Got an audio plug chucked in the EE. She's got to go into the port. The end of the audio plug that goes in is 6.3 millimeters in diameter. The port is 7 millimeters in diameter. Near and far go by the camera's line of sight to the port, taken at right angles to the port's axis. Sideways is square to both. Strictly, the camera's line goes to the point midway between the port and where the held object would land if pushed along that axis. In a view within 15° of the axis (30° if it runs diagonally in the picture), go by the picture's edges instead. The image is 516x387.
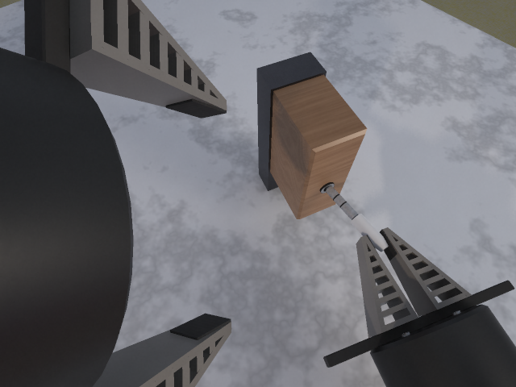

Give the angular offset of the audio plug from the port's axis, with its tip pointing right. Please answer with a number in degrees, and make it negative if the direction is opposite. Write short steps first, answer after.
Tip at [328, 188]
50 mm back along its center line: [376, 240]
If it were straight, that would be at [365, 246]
The difference has a component of 12.7 px right
At about 1.51 px/mm, that's 12.7 / 1.51 = 8.4 mm
Its rear end leans asin(8.4 / 50) = 10° that way, so its tip points left
=> -10
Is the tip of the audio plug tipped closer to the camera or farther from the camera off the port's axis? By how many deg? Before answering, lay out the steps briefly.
If it were straight, the audio plug would be seen about 68° from end-on
It's seen about 73° from end-on
Its rear end leans 73 - 68 = 5° farther from the camera, so its tip points closer to the camera
=> Closer, 5 degrees
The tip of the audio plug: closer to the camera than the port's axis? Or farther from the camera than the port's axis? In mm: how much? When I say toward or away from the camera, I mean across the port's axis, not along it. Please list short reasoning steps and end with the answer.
Tip at [328, 188], port at [327, 188]
Gap along the axis ≈ 0.6 mm
Pushed straight in, it lands at [327, 187]
Its miss has a component of 0.7 px closer to the camera
Scale that way ≈ 0.5 px/mm
Offset = 0.7 / 0.5 = 1.4 mm
=> Closer, 1.4 mm
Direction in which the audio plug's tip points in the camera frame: [-0.57, -0.71, 0.41]
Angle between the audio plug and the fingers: 15 degrees
